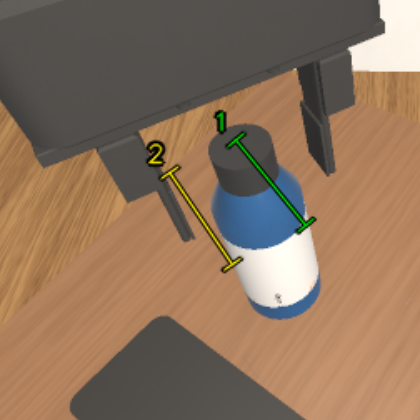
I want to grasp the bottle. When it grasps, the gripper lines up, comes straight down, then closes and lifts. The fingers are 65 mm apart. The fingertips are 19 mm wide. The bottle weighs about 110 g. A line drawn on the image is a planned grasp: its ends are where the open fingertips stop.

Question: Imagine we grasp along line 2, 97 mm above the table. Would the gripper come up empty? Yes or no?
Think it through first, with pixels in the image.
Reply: Open fingertips: [169, 172] and [232, 264]
Way in: clear.
Between the pads: nothing. They close 3 mm to the side of it.
Answer: Yes
